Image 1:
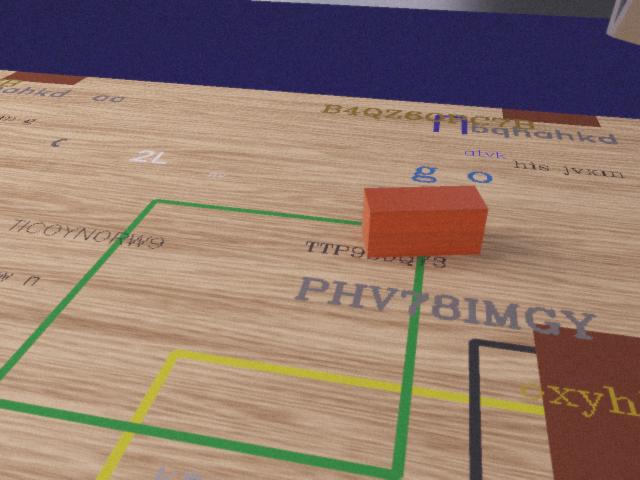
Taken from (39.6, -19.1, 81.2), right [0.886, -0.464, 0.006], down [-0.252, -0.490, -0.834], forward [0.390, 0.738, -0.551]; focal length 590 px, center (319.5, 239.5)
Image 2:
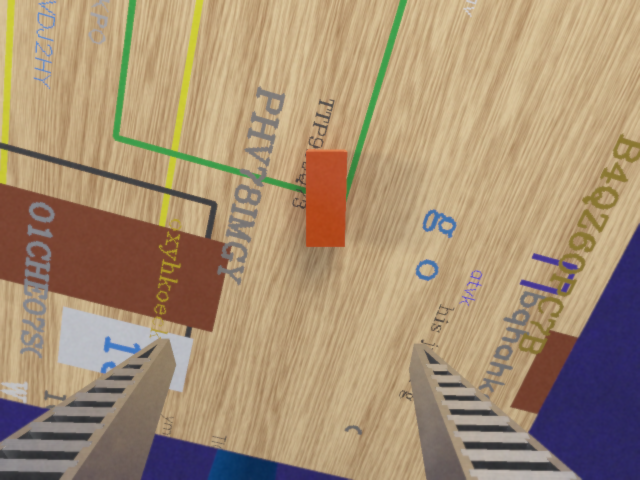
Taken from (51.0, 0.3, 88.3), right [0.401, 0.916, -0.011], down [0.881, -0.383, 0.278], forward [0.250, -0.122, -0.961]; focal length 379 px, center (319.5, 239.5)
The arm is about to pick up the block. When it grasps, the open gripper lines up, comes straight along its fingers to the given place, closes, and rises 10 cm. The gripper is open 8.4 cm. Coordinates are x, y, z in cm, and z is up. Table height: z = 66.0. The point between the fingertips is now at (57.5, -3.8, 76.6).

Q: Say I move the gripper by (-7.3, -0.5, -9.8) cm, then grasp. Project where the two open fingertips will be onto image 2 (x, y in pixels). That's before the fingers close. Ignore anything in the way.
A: (166, 149) and (318, 152)

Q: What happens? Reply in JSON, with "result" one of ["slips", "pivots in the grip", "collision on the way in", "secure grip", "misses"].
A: {"result": "collision on the way in"}
